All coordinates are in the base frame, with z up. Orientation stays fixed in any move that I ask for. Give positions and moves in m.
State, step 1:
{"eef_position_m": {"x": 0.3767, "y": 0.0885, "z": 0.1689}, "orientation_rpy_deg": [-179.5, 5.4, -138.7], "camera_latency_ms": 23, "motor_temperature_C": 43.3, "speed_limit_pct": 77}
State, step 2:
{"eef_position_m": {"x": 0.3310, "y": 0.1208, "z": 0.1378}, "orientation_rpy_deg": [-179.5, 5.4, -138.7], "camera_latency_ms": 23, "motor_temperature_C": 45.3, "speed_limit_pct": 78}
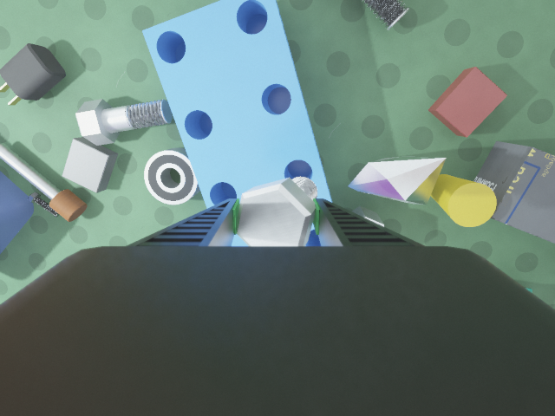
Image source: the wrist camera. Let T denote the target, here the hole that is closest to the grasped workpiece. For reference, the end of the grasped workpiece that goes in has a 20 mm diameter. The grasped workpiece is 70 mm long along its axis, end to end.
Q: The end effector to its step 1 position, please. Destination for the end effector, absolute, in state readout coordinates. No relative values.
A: {"x": 0.3767, "y": 0.0885, "z": 0.1689}

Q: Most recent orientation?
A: [-179.5, 5.4, -138.7]

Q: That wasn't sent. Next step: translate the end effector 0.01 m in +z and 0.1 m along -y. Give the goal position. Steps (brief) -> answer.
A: Now at {"x": 0.3310, "y": 0.1208, "z": 0.1378}
Move by {"x": 0.0000, "y": -0.1000, "z": 0.0100}
x: 0.3310 + 0.0000 = 0.3310
y: 0.1208 - 0.1000 = 0.0208
z: 0.1378 + 0.0100 = 0.1478
Answer: {"x": 0.3310, "y": 0.0208, "z": 0.1478}
